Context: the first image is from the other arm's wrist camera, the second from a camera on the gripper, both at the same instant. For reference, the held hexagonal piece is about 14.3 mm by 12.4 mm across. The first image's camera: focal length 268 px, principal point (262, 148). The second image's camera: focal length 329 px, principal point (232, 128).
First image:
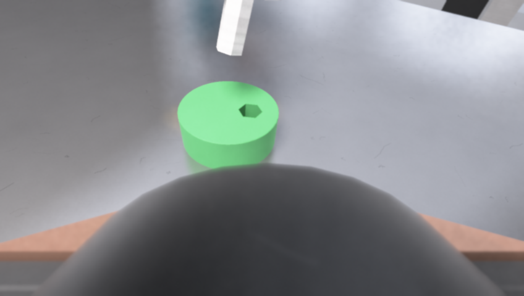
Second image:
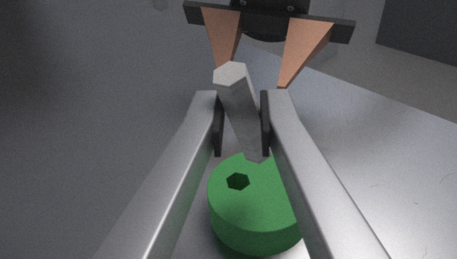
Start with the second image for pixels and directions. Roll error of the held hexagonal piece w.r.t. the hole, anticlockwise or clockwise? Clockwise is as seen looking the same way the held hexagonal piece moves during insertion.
clockwise

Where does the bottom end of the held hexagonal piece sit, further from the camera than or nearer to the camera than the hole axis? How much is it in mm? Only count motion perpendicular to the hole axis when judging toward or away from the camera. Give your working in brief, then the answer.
The second image: tip at (258, 152), hole at (238, 181)
The first image: tip at (228, 51), hole at (250, 110)
Let g be the gap along the axis, d the offset away from the second image's camera, and s the offset to the right in the second image
s ≈ 10.9 mm
In the second image it looks 13.5 mm out along the axis: 0.68 g + 0.74 d - 0.03 s = 13.5
In the first image it looks 30.4 mm out along the axis: 0.78 g - 0.61 d - 0.13 s = 30.4
Solving: g = 32.2 mm, d = -10.9 mm
So: nearer, 10.9 mm

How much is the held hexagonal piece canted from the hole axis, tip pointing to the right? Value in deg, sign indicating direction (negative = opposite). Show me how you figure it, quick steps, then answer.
Tip at (258, 152)
50 mm back along its center line: (229, 74)
If it were straight, that would be at (260, 56)
The difference has a component of 31.1 px to the left
At about 2.65 px/mm, that's 31.1 / 2.65 = 11.7 mm
Its back end leans asin(11.7 / 50) = 14° that way, so its tip points to the right
So: +14

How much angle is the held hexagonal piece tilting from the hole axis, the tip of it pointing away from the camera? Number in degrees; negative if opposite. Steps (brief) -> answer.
If it were straight, the held hexagonal piece would be seen about 48° from end-on
It's seen about 38° from end-on
Its back end leans 48 - 38 = 10° nearer to the camera, so its tip points further from the camera
So: +10
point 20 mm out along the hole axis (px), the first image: (251, 81)
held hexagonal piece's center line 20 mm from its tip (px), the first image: (236, 10)
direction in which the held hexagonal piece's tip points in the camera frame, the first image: [-0.26, 0.82, 0.52]
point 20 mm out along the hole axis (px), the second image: (237, 155)
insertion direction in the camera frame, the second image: [0.04, 0.78, 0.62]
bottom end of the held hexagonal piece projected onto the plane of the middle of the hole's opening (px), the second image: (257, 196)
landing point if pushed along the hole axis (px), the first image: (229, 101)

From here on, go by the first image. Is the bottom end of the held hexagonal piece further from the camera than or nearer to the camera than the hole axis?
further

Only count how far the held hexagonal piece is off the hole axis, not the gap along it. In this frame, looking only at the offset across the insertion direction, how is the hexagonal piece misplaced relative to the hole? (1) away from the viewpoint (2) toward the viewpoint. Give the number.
1
